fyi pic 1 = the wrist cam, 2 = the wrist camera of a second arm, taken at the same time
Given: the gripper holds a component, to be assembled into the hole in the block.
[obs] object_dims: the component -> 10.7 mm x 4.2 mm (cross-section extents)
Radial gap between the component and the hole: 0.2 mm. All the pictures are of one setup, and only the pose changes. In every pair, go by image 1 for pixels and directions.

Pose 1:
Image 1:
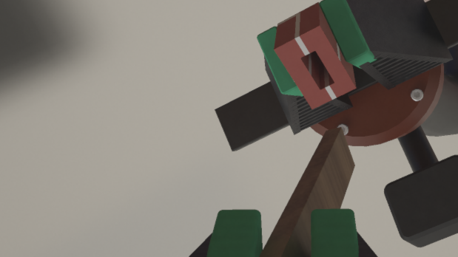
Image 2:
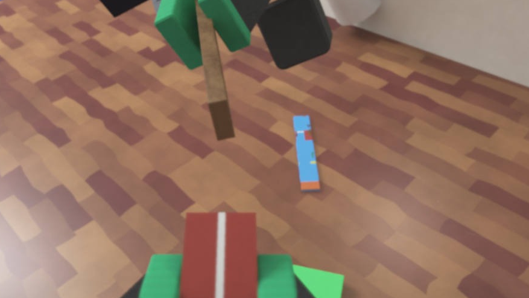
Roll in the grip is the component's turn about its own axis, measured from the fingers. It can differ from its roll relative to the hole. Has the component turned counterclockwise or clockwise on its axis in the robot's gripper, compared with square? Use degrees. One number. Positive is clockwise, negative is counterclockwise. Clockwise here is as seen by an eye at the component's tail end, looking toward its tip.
-19
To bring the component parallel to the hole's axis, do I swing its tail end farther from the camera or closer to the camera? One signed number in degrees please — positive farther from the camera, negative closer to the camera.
+10
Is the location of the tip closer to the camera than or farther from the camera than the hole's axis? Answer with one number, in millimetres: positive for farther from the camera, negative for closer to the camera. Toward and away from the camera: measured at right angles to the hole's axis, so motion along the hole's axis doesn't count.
+11
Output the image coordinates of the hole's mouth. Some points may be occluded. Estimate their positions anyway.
(317, 70)
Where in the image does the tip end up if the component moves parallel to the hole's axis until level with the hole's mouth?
(336, 105)
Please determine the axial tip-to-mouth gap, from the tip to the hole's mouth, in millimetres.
22

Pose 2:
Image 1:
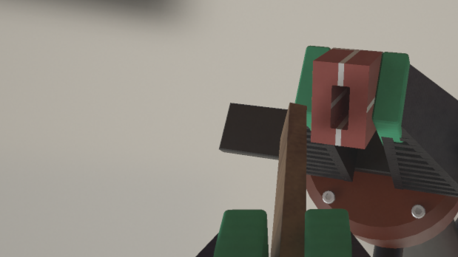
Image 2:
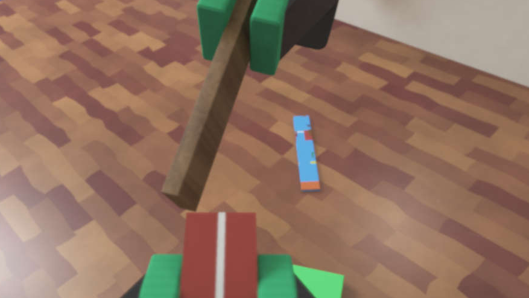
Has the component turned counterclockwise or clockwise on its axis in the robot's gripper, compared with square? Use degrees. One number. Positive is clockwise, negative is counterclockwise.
+14
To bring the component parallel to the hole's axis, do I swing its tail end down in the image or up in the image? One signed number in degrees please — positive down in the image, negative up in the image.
-13
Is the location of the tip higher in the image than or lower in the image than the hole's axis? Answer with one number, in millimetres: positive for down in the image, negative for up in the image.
+3
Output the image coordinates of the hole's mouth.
(339, 107)
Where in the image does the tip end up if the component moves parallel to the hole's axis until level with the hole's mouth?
(301, 116)
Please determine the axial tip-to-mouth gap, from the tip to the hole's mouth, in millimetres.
6

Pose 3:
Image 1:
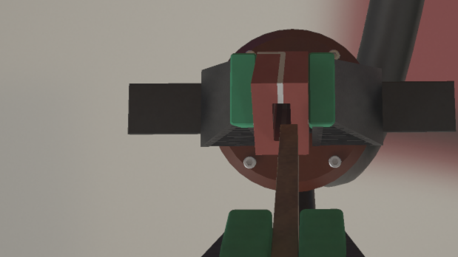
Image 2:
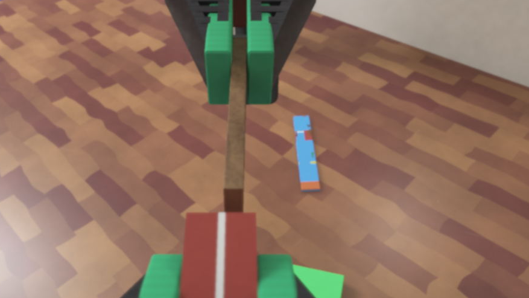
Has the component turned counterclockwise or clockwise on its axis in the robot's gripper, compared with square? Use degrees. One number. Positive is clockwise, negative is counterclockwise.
0
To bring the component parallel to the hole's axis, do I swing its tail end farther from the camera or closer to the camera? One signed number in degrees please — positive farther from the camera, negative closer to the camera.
+8
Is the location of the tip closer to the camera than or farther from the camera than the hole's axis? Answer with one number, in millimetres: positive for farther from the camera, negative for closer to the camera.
+3
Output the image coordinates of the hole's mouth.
(281, 122)
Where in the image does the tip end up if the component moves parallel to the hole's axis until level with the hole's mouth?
(290, 131)
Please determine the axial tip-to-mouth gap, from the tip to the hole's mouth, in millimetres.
6
